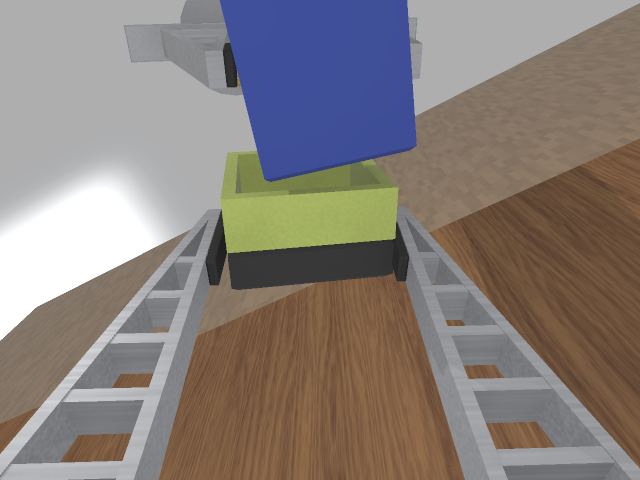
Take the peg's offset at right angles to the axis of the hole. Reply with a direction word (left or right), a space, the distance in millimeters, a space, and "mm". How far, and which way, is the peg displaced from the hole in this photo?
right 6.7 mm
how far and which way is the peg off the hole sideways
6.7 mm right
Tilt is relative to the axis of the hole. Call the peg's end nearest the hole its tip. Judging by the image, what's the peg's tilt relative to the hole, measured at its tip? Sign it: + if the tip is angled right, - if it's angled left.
9°
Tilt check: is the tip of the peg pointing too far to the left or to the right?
right
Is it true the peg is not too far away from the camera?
Yes
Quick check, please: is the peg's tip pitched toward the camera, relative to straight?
No
